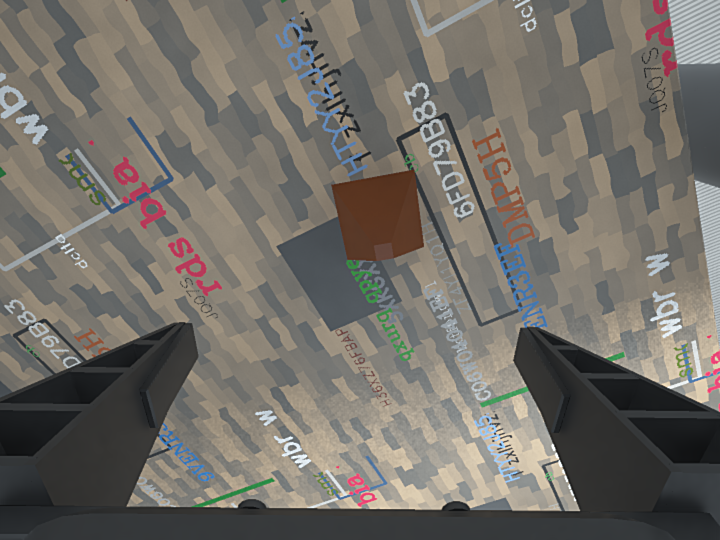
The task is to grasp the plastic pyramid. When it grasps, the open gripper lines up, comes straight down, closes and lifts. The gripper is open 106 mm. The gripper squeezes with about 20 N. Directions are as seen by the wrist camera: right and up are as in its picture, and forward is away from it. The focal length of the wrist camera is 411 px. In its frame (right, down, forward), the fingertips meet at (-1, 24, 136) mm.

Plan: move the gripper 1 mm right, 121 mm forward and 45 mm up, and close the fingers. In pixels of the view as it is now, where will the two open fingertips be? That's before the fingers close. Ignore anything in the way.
(274, 235) and (444, 238)

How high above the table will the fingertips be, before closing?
40 mm

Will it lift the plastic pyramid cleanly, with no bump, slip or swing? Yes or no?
Yes

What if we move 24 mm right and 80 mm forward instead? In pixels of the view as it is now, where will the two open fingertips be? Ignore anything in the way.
(303, 313) and (504, 316)

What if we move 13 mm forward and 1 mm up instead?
(210, 331) and (502, 335)
